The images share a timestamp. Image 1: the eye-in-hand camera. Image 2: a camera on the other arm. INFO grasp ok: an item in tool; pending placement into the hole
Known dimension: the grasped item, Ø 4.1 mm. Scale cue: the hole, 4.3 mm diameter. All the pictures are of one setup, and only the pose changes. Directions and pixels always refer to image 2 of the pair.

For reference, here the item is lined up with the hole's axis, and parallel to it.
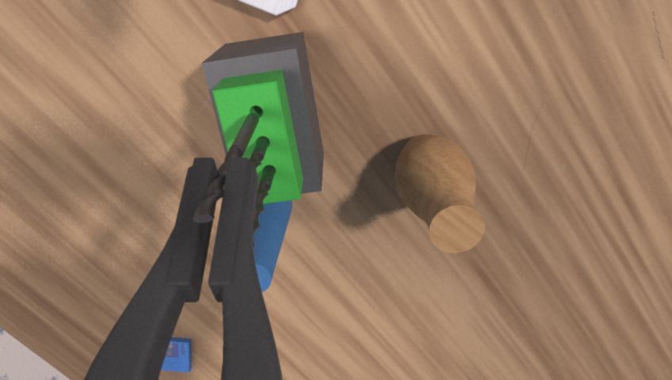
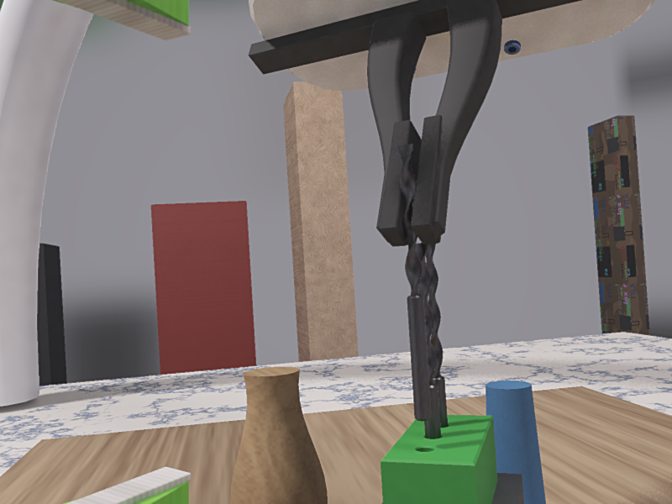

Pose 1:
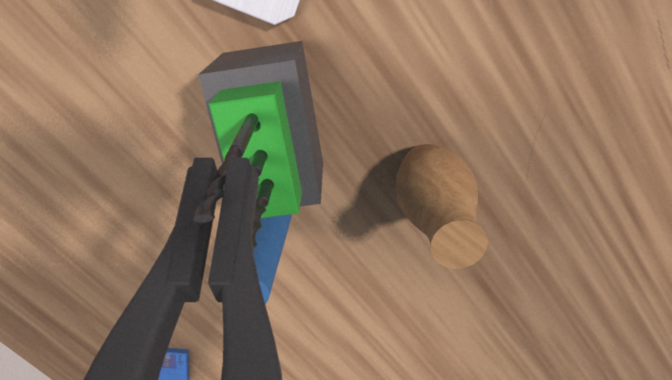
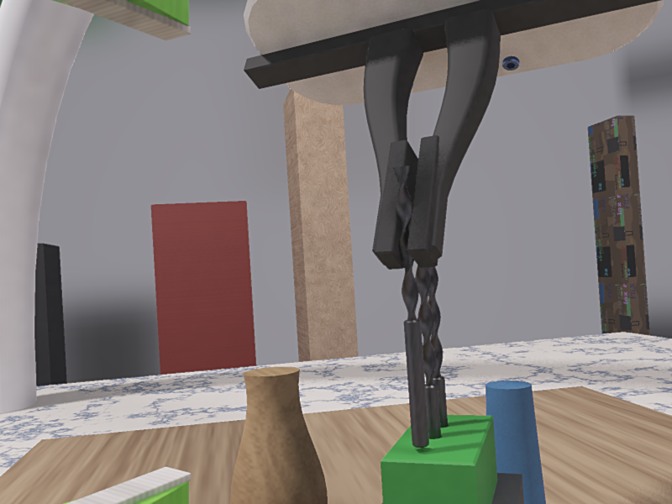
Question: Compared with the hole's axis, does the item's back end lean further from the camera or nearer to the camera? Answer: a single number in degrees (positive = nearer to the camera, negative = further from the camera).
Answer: 0

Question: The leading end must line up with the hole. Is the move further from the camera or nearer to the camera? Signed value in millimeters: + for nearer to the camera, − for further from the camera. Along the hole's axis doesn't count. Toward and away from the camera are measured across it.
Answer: -2.6

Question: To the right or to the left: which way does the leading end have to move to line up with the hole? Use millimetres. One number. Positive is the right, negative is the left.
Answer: +1.0

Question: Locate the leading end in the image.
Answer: (420, 445)

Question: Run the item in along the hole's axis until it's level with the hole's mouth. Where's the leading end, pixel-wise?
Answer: (421, 452)

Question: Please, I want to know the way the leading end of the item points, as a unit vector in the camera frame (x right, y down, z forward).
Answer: [0.07, 1.00, -0.02]

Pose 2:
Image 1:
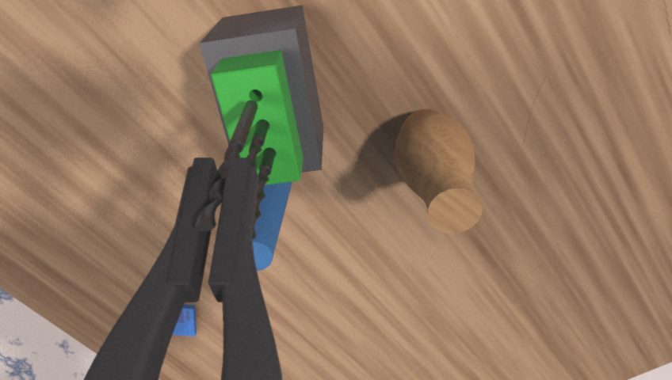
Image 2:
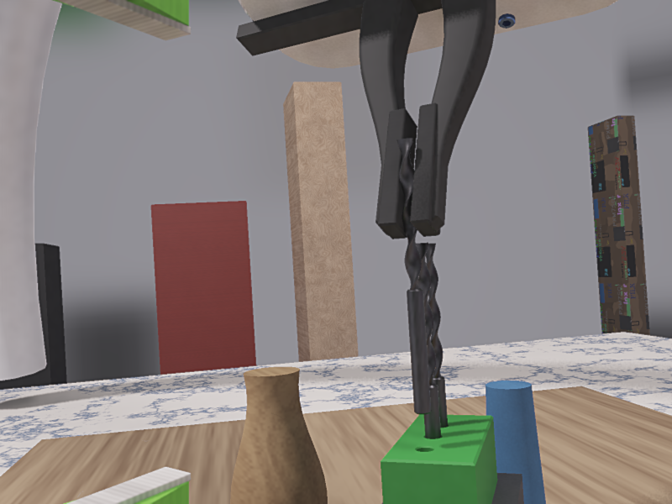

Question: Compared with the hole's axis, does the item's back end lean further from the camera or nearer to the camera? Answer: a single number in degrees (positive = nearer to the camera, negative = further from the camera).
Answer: 0

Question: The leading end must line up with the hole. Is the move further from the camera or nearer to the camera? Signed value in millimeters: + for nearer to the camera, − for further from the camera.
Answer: 0.0

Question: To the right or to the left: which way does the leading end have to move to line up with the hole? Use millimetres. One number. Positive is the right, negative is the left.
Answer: 0.0

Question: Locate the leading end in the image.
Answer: (422, 413)

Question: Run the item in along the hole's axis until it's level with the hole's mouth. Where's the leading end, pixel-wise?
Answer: (425, 448)

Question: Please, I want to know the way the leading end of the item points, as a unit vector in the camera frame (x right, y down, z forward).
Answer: [0.06, 1.00, -0.02]

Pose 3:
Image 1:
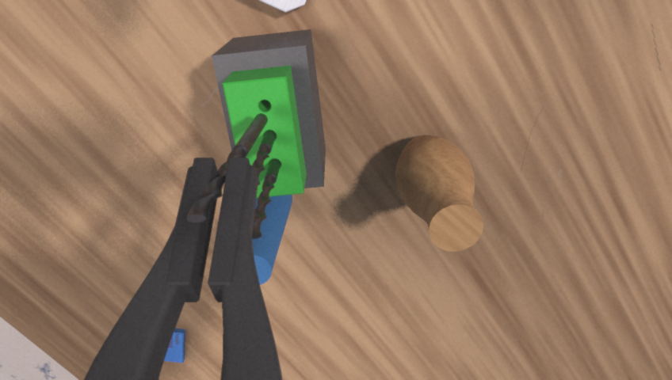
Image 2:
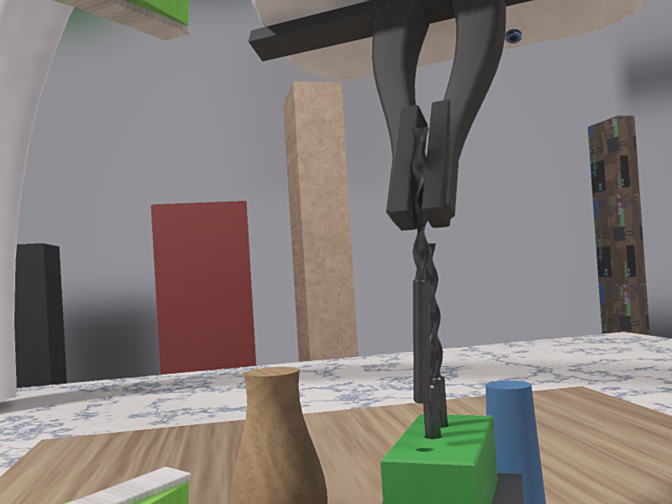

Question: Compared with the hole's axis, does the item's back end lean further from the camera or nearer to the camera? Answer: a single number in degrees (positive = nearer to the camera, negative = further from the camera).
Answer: +1

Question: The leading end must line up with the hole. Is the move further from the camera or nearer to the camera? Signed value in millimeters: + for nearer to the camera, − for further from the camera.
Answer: +1.2

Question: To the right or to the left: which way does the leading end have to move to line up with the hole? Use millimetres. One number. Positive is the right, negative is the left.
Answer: 0.0

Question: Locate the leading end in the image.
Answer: (421, 402)

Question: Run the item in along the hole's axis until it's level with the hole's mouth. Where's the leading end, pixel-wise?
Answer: (424, 447)

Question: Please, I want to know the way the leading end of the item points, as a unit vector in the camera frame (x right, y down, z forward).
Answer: [0.01, 1.00, 0.01]
